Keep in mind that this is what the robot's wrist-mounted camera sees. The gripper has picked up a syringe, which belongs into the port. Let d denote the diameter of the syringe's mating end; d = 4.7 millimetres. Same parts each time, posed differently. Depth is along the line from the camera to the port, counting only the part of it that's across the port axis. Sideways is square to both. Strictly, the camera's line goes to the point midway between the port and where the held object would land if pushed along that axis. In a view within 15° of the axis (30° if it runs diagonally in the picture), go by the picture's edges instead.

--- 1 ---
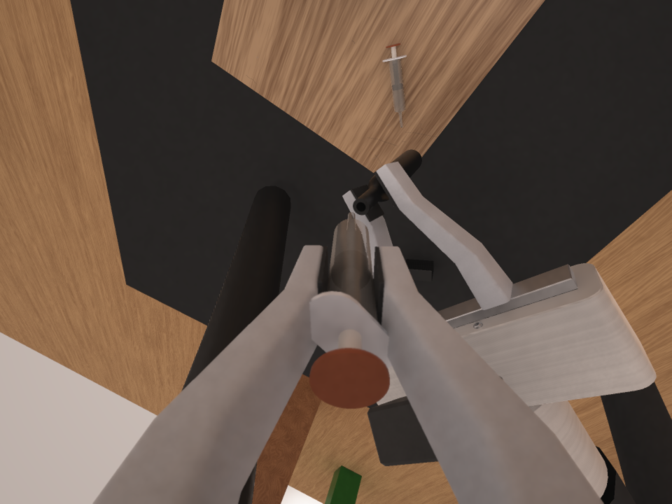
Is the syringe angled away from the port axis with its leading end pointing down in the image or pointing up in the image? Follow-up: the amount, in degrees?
0°
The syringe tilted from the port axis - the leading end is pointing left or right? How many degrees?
left, 21°
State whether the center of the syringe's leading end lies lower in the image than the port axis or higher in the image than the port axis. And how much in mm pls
lower, 2.9 mm
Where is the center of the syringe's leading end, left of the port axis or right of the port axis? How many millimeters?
left, 2.7 mm
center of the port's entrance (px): [360, 206]
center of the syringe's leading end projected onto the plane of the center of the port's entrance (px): [355, 211]
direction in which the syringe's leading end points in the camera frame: [0.05, -0.47, 0.88]

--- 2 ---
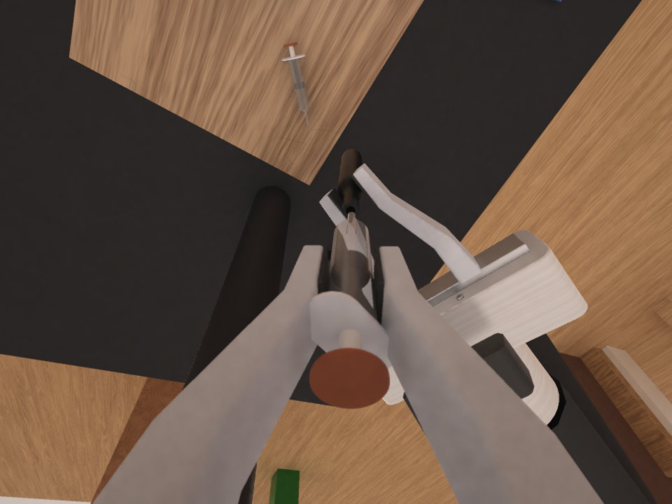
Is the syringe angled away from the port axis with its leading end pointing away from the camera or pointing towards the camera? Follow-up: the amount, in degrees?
away, 1°
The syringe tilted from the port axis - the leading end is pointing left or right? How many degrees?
0°
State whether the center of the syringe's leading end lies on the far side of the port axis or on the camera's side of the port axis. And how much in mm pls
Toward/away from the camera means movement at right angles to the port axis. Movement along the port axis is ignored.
camera's side, 1.6 mm
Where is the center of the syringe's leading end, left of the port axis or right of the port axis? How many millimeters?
right, 0.6 mm
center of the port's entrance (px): [350, 210]
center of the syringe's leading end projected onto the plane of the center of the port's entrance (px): [351, 207]
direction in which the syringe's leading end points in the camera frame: [0.05, -0.47, 0.88]

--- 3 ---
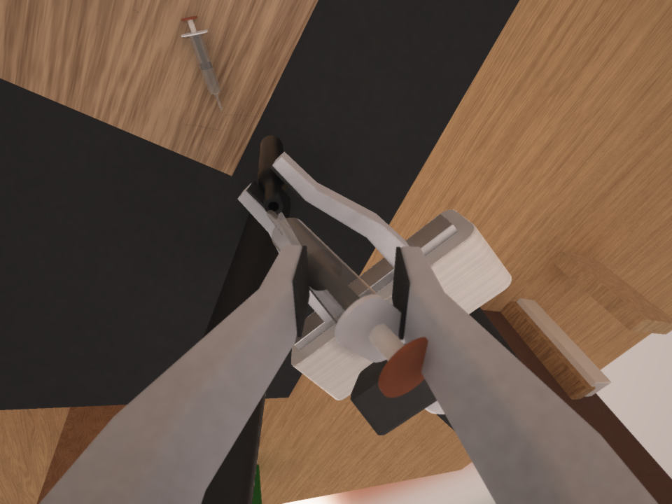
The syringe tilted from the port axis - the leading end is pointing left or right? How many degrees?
left, 20°
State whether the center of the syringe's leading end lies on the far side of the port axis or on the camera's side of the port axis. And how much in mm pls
far side, 3.1 mm
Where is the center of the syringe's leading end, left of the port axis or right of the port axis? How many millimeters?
left, 1.8 mm
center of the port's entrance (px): [273, 206]
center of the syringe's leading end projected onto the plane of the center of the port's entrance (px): [270, 212]
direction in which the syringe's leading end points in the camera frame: [-0.49, -0.47, 0.73]

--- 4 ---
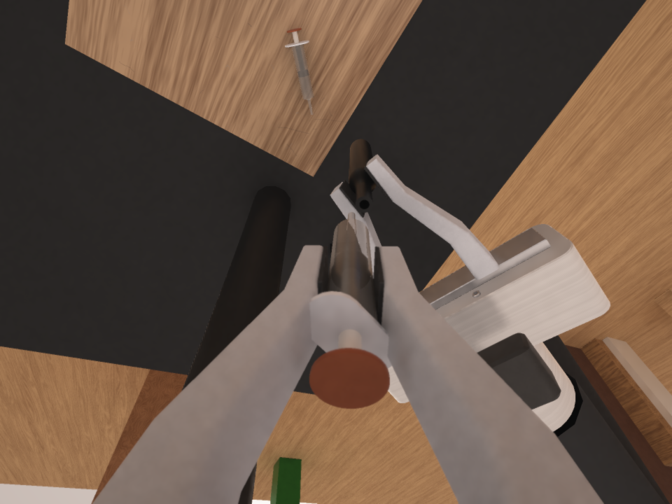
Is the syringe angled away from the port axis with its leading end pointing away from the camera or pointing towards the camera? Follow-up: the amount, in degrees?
away, 2°
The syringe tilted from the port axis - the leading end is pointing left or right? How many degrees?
0°
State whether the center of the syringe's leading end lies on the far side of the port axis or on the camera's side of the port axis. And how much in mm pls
far side, 4.0 mm
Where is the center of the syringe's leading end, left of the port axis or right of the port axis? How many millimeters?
left, 6.8 mm
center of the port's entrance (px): [364, 204]
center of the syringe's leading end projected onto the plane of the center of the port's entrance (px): [351, 212]
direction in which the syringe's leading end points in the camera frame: [0.05, -0.47, 0.88]

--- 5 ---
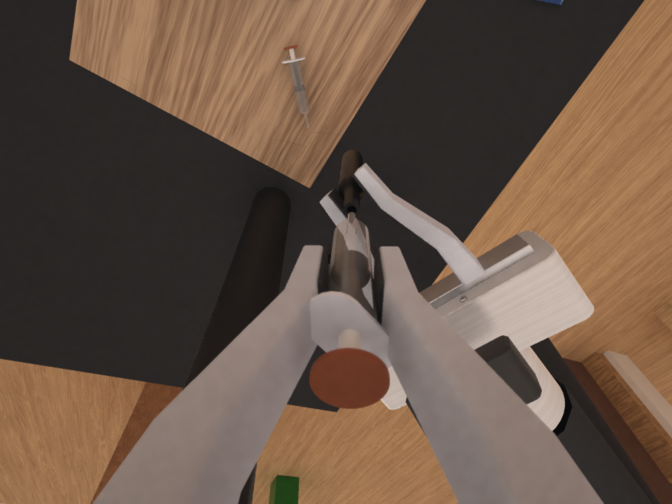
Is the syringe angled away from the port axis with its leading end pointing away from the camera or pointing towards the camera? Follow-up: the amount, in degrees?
0°
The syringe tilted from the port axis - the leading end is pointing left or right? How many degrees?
0°
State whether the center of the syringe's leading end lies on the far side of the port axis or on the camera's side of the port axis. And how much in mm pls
0.0 mm
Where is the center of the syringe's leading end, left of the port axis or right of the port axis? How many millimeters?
0.0 mm
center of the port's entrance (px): [351, 210]
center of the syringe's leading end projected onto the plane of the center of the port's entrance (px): [351, 210]
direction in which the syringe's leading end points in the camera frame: [0.05, -0.47, 0.88]

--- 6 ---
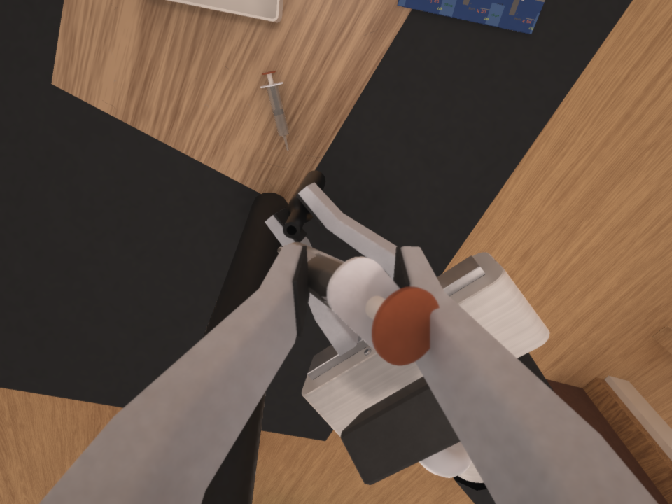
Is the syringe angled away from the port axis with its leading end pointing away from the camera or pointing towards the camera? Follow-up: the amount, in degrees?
away, 25°
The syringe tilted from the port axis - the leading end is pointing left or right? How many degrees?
left, 19°
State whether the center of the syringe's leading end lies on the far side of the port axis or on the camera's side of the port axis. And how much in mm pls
far side, 10.8 mm
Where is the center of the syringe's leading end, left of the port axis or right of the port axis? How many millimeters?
left, 0.5 mm
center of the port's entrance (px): [291, 230]
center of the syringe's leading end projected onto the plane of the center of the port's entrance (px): [282, 246]
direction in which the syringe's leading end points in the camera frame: [-0.44, -0.18, 0.88]

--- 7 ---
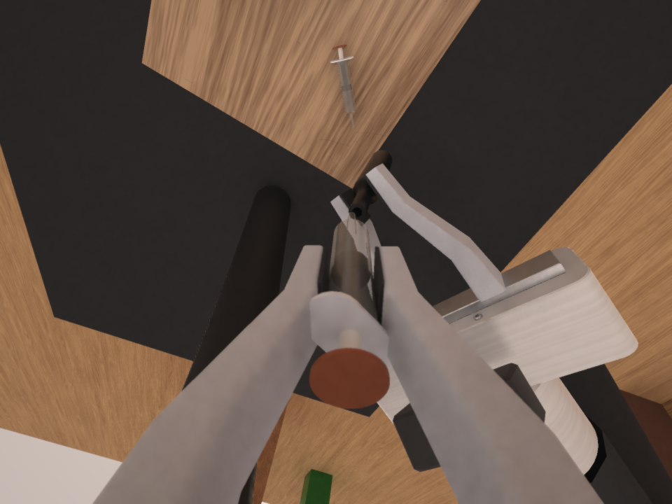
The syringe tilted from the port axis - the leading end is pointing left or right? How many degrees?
left, 10°
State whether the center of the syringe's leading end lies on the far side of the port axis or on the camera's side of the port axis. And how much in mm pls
far side, 2.8 mm
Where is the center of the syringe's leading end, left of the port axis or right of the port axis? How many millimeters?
left, 1.9 mm
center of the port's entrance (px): [357, 212]
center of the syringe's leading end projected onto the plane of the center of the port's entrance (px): [351, 215]
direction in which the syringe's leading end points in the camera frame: [0.05, -0.47, 0.88]

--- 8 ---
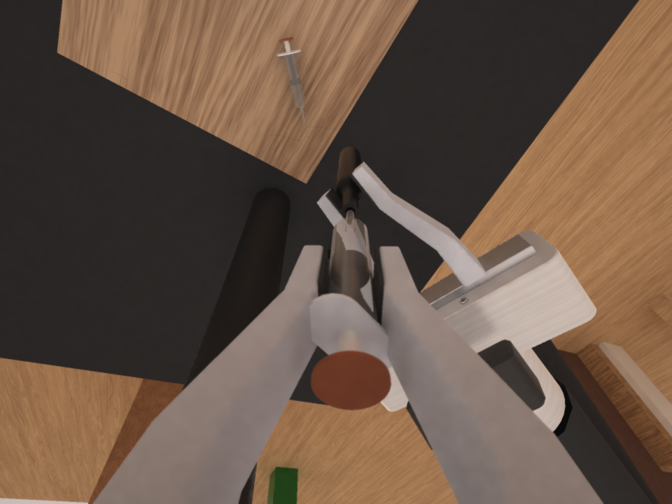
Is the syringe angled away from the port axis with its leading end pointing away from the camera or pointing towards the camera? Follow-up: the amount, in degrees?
0°
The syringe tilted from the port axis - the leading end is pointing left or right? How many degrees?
0°
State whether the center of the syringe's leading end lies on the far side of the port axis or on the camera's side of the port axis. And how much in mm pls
0.0 mm
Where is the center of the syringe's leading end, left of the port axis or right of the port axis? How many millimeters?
0.0 mm
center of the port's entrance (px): [350, 212]
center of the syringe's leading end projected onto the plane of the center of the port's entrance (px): [350, 212]
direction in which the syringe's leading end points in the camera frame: [0.04, -0.49, 0.87]
